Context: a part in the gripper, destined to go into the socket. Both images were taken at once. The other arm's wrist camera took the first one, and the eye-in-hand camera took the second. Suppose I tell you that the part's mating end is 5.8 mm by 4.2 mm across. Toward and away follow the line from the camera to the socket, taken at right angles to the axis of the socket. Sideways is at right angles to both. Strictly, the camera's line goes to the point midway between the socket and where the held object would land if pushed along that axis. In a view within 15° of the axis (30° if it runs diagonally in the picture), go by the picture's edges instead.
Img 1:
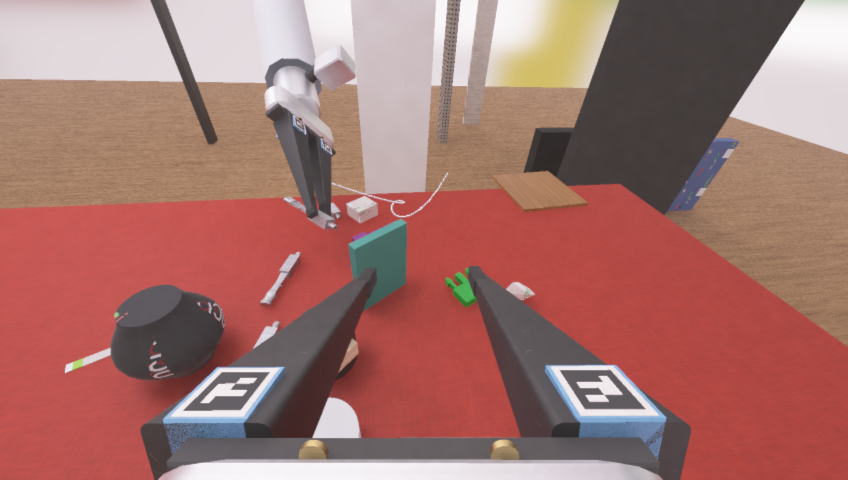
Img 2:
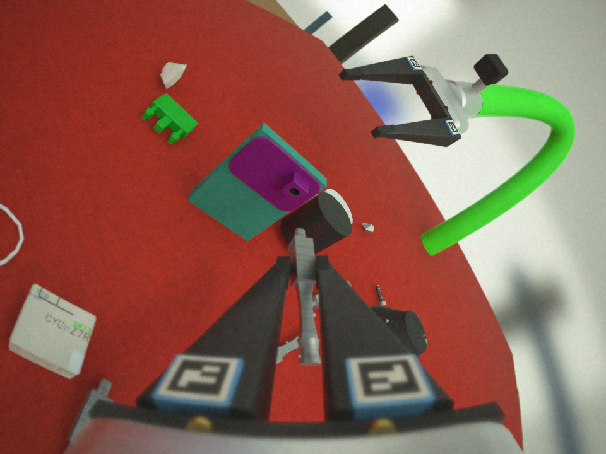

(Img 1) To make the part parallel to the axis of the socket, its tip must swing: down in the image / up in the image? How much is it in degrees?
down, 7°
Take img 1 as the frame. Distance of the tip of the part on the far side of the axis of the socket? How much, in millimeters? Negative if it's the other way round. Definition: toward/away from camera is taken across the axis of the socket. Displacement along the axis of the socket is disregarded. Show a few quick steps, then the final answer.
Img 1: tip at [335, 227], socket at [358, 239]
Img 2: tip at [299, 230], socket at [294, 191]
Let g be the gap along the axis, d the offset away from img 1's camera, and s the offset downward in img 1
s ≈ 5.1 mm
In img 1 it looks 23.5 mm out along the axis: 0.74 g - 0.68 d + 0.01 s = 23.5
In img 2 it looks 4.7 mm across the axis (right is positive): -0.97 d + 0.25 s = 4.7
Solving: g = 28.4 mm, d = -3.5 mm
So: -3.5
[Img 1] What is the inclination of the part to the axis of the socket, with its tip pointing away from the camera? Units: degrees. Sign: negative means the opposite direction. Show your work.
Tip at [335, 227]
50 mm back along its center line: [303, 208]
If it were straight, that would be at [309, 205]
The difference has a component of 3.1 px towards the camera
At about 0.83 px/mm, that's 3.1 / 0.83 = 3.7 mm
Its back end leans asin(3.7 / 50) = 4° that way, so its tip points away from the camera
So: 4
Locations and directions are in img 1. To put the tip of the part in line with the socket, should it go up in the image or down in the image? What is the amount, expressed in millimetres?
up, 5.1 mm
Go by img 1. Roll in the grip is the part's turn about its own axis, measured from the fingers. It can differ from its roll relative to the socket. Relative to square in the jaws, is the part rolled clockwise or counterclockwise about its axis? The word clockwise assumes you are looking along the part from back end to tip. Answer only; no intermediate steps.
clockwise
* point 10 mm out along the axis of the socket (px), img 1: [352, 234]
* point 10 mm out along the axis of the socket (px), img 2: [293, 202]
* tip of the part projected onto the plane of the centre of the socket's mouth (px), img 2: [301, 197]
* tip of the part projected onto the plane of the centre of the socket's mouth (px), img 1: [352, 242]
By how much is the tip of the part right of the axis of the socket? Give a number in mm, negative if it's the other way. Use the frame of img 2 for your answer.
4.6
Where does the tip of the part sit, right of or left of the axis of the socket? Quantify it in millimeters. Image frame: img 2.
right, 4.6 mm
